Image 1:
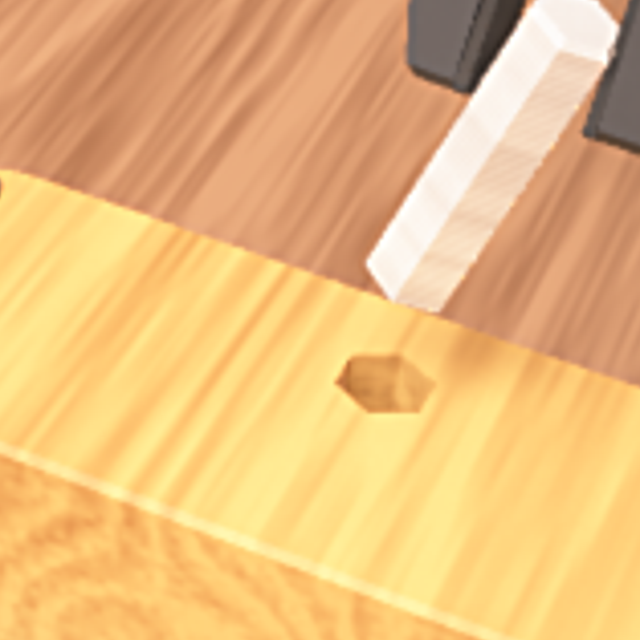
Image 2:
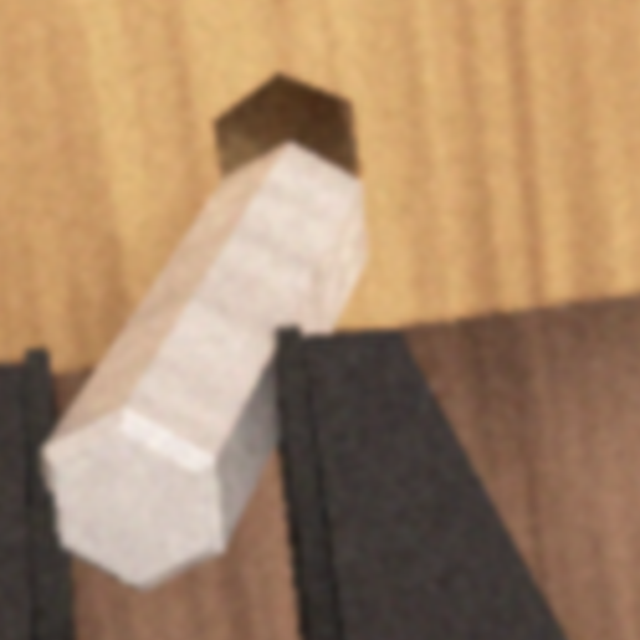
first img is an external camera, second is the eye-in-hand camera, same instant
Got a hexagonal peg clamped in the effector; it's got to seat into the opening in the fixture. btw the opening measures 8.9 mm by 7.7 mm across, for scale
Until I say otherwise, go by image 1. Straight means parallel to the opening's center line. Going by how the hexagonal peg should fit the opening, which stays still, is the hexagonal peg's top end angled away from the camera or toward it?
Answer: The top end is angled 5 degrees toward the camera.
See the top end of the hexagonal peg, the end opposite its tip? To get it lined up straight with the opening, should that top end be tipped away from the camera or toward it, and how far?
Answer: Away from the camera, 5 degrees.
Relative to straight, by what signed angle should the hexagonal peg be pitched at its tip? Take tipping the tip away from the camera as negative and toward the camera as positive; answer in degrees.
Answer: +5°
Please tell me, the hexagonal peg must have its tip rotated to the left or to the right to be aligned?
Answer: To the right.
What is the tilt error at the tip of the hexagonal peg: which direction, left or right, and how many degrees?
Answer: Left, 17°
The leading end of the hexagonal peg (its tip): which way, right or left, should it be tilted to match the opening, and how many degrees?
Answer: Right, 17°
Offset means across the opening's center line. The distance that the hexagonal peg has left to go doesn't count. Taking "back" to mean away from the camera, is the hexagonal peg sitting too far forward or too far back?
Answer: too far forward
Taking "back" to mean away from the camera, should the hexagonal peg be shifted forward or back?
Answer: back
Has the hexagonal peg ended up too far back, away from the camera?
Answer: No
